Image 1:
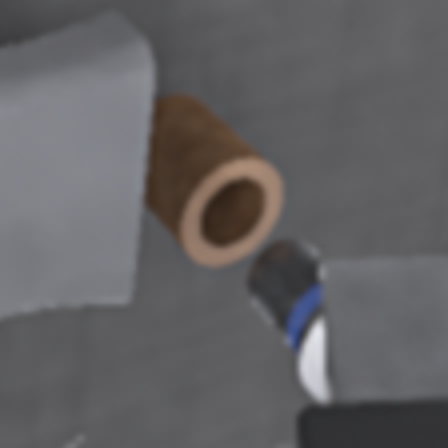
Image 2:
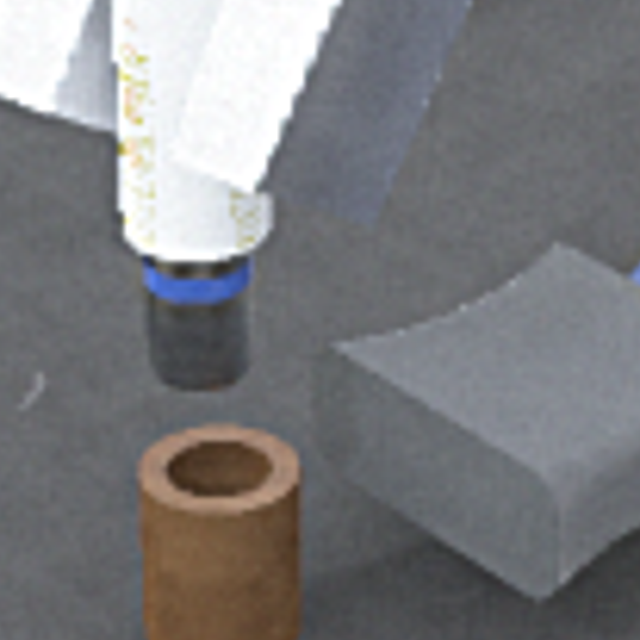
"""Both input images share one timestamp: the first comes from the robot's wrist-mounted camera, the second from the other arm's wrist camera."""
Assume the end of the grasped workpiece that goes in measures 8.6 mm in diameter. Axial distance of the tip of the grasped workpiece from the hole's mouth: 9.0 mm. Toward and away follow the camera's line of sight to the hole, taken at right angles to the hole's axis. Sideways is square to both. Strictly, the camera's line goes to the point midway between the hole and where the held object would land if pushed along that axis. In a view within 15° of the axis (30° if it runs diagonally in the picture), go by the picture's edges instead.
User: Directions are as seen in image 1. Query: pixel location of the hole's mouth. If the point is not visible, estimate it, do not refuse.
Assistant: (233, 212)

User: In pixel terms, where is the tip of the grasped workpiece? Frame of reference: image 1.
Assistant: (276, 269)

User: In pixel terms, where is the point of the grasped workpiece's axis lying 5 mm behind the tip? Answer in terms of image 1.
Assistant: (302, 296)

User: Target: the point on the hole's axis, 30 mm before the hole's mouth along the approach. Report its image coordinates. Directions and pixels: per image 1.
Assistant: (394, 376)

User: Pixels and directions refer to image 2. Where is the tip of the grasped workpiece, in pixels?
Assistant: (201, 368)

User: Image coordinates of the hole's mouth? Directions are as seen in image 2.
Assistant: (219, 468)

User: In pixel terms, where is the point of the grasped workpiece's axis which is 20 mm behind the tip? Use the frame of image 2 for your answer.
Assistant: (194, 151)

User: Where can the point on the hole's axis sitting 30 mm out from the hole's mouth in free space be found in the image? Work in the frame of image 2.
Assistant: (210, 147)

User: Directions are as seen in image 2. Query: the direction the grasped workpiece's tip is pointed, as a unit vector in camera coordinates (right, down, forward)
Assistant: [0.02, 0.85, 0.53]

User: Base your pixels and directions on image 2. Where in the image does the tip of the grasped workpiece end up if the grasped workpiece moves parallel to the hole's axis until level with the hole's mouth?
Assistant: (203, 461)

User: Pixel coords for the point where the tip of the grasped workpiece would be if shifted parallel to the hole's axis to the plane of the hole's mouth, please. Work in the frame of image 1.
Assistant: (233, 225)

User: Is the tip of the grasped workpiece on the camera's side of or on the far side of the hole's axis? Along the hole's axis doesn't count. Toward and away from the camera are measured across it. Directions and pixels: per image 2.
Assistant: far side

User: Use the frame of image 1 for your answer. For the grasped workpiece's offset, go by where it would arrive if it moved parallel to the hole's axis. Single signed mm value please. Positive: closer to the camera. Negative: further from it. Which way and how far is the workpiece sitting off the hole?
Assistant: -1
